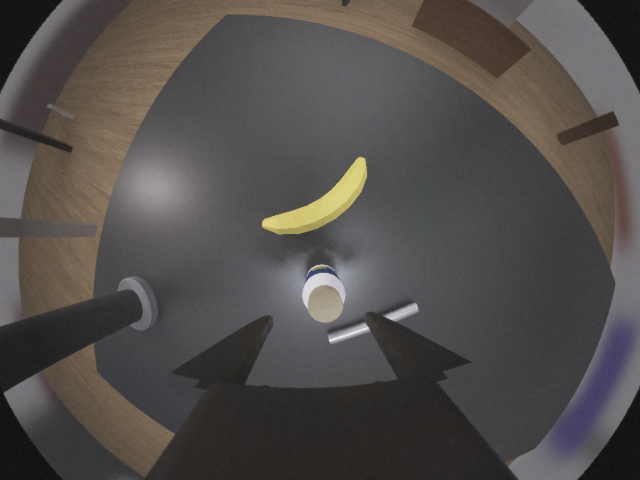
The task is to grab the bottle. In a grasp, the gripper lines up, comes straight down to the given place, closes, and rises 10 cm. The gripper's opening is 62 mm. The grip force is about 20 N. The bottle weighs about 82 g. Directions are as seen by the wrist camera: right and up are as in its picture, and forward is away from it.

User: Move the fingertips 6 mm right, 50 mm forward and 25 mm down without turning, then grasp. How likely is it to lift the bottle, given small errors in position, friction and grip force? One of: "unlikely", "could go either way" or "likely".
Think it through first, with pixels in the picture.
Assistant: Open fingertips: [291, 326] and [358, 324]
Their height above the table: 85 mm
Way in: clear.
Between the pads: nothing. They close 7 mm to the side of it.
Answer: unlikely
